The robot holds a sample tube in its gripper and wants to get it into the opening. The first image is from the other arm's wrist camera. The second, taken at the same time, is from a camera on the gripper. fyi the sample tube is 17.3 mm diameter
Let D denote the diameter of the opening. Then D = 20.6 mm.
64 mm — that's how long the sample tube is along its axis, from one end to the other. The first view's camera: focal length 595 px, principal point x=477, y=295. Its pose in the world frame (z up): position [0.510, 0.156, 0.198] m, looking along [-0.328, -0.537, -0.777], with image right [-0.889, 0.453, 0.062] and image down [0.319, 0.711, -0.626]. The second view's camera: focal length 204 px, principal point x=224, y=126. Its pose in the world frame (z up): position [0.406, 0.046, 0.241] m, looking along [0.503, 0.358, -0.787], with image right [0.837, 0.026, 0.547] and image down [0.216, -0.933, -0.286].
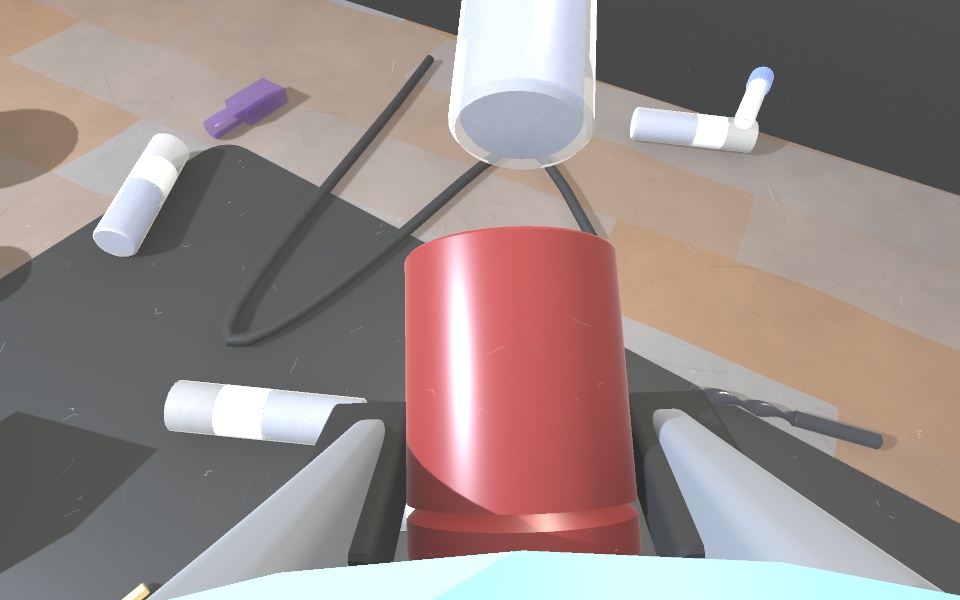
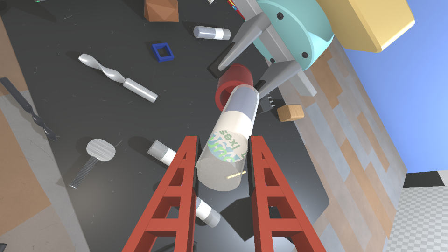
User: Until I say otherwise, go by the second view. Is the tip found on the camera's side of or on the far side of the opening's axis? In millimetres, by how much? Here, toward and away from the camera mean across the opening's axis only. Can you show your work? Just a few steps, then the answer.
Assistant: The second view: tip at x=245, y=96, opening at x=234, y=99
The first view: tip at x=520, y=134, opening at x=509, y=259
Let g be the gap along the axis, d the offset away from the second view's camera, and s the offset to the right in the second view
s ≈ 6.9 mm
In the second view it looks -2.1 mm out along the axis: 0.46 g + 0.89 d - 0.05 s = -2.1
In the first view it looks 14.7 mm out along the axis: 0.96 g - 0.17 d + 0.21 s = 14.7
Solving: g = 12.3 mm, d = -8.3 mm
So: Camera's side, 8.3 mm

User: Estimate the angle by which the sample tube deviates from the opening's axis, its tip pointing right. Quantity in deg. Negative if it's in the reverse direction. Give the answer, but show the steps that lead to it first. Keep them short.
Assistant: Tip at x=245, y=96
50 mm back along its center line: x=226, y=149
If it were straight, that would be at x=246, y=151
The difference has a component of 20.2 px left
At about 2.42 px/mm, that's 20.2 / 2.42 = 8.3 mm
Its back end leans asin(8.3 / 50) = 10° that way, so its tip points right
So: +10
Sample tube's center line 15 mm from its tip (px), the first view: x=526, y=33
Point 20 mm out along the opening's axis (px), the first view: x=502, y=120
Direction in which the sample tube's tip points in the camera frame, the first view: [-0.08, 0.94, -0.33]
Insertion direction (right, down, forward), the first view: [0.03, 0.98, -0.22]
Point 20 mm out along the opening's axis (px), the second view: x=233, y=114
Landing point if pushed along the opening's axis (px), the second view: x=245, y=88
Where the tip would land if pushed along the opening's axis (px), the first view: x=525, y=233

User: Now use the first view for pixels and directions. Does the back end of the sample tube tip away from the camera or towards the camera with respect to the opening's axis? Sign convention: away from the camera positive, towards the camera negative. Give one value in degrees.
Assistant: +8

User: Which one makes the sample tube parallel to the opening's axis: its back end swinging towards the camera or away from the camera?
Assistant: Towards
